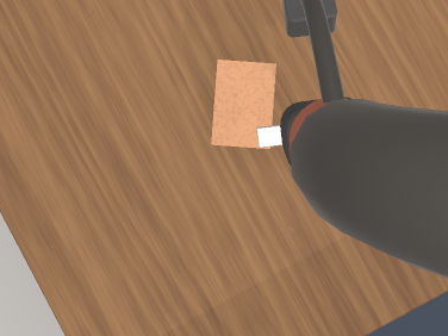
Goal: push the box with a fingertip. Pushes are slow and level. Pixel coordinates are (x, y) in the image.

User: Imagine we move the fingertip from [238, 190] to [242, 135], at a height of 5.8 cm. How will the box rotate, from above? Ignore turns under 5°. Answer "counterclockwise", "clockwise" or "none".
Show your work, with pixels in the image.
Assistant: In the image, it goes mostly up.
The center of mass is at [244, 106].
The push's line passes through the center of mass.
Pushing up, through the center of mass, slides it with almost no turn.
Answer: none
